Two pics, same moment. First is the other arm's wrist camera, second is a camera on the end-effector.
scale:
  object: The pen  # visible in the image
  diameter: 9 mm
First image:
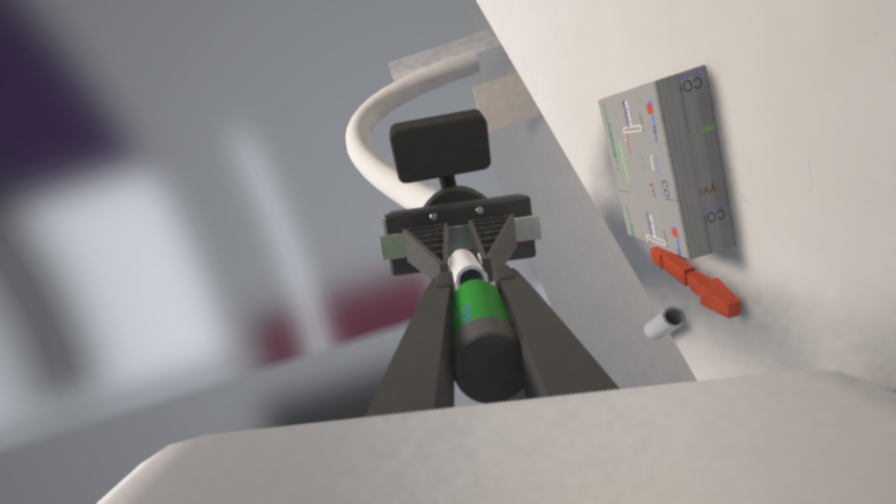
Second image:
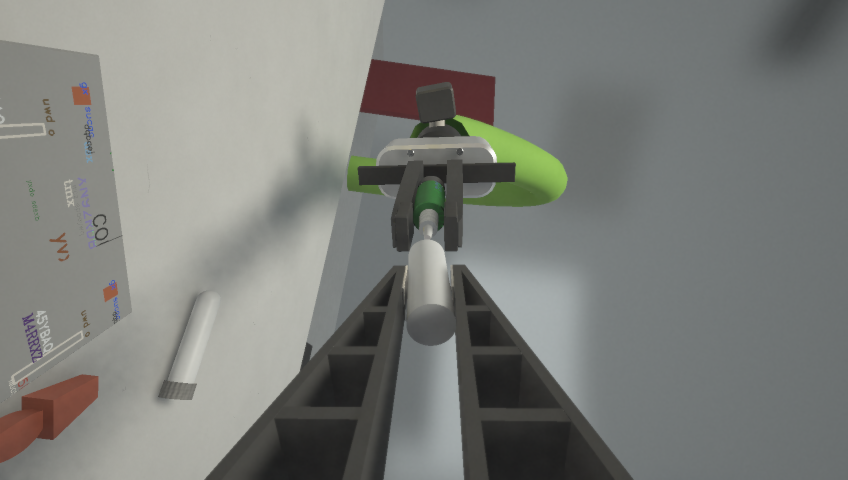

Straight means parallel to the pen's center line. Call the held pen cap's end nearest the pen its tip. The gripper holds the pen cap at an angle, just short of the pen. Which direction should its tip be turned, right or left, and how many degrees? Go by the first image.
Left, 3 degrees
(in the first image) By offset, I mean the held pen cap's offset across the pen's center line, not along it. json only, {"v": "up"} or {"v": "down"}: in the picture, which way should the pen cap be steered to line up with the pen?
{"v": "up"}
